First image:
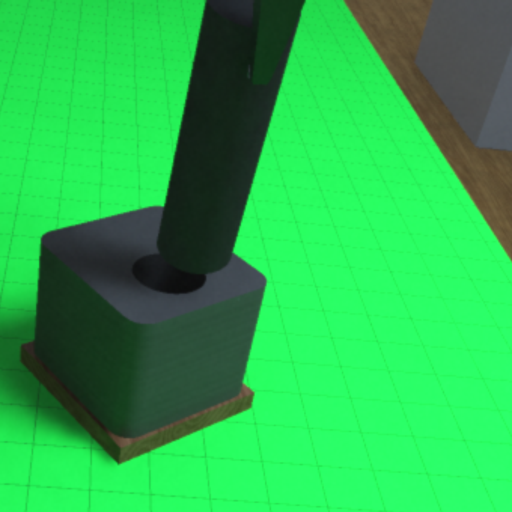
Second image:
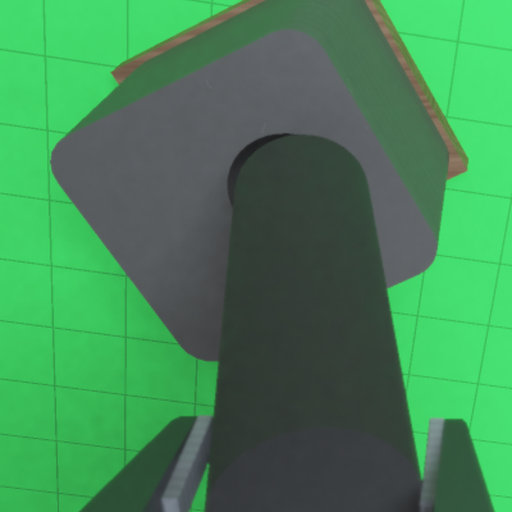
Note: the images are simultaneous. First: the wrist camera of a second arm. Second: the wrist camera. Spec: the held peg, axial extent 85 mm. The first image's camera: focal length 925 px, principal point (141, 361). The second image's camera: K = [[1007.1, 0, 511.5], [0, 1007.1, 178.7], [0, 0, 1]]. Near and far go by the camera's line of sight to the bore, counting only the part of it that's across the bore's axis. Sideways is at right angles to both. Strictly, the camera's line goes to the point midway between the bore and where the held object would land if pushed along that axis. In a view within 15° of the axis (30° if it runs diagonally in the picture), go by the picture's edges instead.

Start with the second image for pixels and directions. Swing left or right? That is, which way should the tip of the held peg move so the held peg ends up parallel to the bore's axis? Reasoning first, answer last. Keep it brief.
Tip at (302, 195)
50 mm back along its center line: (309, 342)
If it were straight, that would be at (239, 342)
The difference has a component of 63.7 px right
At about 6.9 px/mm, that's 63.7 / 6.9 = 9.2 mm
Its back end leans asin(9.2 / 50) = 11° that way, so its tip points left
Answer: right

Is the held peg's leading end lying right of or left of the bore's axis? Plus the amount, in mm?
2.6 mm right

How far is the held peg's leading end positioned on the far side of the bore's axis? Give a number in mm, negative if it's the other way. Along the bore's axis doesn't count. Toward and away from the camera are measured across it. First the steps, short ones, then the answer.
The second image: tip at (302, 195), bore at (290, 191)
The first image: tip at (194, 247), bore at (169, 273)
Let g be the gap along the axis, d the offset away from the second image's camera, and s the offset to the right in the second image
s ≈ 2.6 mm
In the second image it looks -0.2 mm out along the axis: 0.47 g + 0.88 d - 0.01 s = -0.2
In the first image it looks 9.7 mm out along the axis: 0.85 g + 0.09 d - 0.51 s = 9.7
Solving: g = 13.8 mm, d = -7.6 mm
Answer: -7.6

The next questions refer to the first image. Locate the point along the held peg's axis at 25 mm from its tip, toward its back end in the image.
(209, 187)

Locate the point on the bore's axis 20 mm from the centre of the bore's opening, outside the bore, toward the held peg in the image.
(177, 221)

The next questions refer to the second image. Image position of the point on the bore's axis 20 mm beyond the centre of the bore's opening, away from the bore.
(269, 236)

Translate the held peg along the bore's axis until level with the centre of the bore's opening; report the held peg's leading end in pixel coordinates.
(314, 166)

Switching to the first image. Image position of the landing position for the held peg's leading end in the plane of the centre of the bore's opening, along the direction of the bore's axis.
(188, 282)
